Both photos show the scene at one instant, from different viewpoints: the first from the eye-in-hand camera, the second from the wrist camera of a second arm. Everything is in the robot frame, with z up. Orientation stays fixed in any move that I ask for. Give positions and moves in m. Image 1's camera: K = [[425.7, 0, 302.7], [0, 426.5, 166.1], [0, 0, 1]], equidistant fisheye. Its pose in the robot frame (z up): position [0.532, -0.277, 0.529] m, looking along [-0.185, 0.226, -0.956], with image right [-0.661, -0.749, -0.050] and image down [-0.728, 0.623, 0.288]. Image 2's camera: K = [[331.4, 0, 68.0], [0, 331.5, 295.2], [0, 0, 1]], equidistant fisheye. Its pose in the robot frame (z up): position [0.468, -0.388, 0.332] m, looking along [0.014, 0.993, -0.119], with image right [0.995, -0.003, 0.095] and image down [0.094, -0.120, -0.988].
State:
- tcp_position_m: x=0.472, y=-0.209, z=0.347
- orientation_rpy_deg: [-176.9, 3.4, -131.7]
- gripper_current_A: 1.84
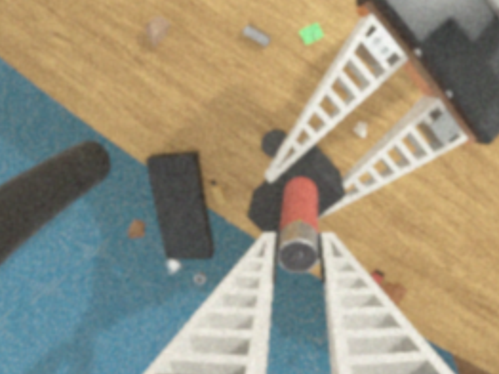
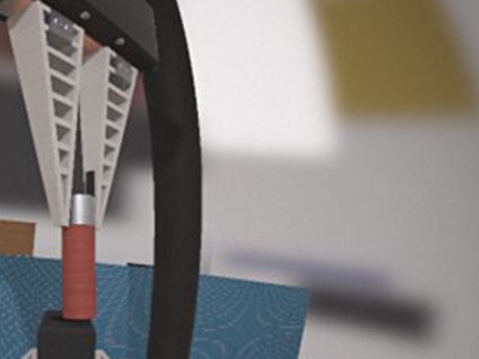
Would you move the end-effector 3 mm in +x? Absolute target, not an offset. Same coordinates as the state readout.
x=0.475, y=-0.209, z=0.347
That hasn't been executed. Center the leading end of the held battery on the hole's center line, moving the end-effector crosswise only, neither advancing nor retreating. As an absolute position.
x=0.465, y=-0.201, z=0.346
